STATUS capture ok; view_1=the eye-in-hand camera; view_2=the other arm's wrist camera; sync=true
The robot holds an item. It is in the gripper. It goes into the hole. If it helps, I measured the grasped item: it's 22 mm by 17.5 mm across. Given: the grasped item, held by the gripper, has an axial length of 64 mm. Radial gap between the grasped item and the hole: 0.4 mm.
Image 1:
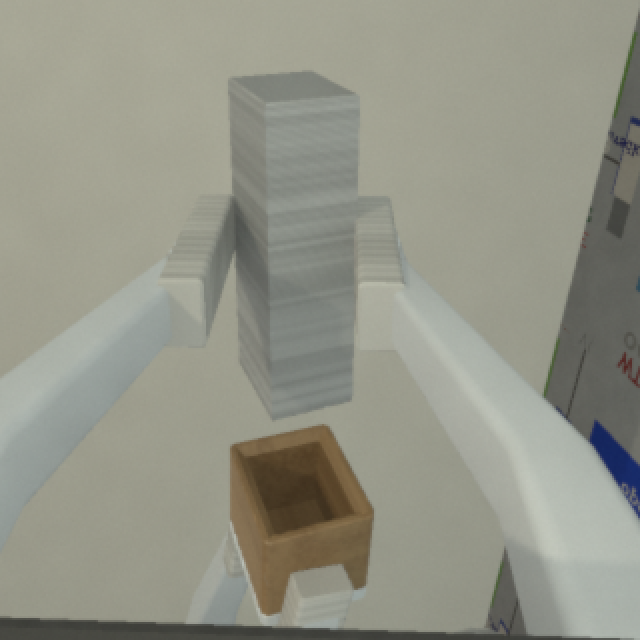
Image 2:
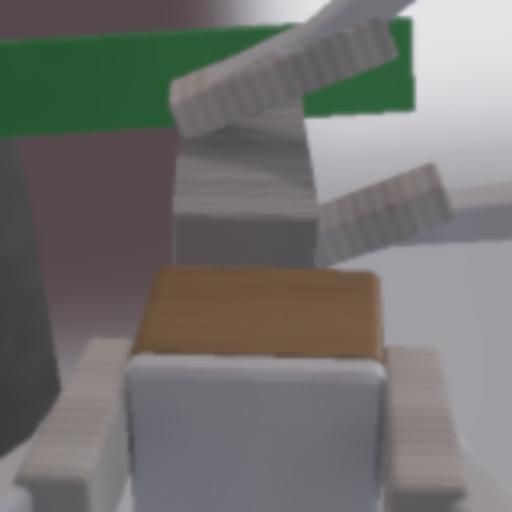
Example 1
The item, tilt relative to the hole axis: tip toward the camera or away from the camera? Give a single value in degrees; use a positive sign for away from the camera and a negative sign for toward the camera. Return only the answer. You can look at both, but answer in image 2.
0

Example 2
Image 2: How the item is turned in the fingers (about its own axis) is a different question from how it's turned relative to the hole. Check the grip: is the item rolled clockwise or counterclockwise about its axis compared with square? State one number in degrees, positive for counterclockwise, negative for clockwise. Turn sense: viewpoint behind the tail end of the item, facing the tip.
24

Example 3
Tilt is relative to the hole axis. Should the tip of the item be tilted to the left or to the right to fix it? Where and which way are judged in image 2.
The tip should be tilted to the left.

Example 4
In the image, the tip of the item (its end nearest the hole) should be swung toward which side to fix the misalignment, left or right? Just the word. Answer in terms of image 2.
left

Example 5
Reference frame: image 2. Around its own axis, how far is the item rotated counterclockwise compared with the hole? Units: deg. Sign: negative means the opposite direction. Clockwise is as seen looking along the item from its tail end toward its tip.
2

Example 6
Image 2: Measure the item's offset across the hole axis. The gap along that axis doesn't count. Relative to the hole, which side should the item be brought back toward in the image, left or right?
Right

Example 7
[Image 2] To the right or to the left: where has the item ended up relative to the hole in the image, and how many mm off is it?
To the left, 5 mm
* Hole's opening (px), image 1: (298, 477)
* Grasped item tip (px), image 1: (293, 382)
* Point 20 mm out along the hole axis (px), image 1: (302, 408)
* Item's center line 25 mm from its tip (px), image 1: (292, 278)
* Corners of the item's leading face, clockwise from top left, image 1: (242, 365), (310, 349), (349, 401), (273, 420)
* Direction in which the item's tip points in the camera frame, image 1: [0.00, 0.93, 0.38]
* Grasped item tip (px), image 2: (245, 270)
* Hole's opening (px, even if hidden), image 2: (267, 350)
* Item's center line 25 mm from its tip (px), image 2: (243, 202)
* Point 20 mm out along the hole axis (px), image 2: (275, 283)
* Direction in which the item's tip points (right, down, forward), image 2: [0.05, 0.52, -0.85]
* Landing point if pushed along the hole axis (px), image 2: (232, 346)
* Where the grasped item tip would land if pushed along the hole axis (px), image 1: (290, 462)
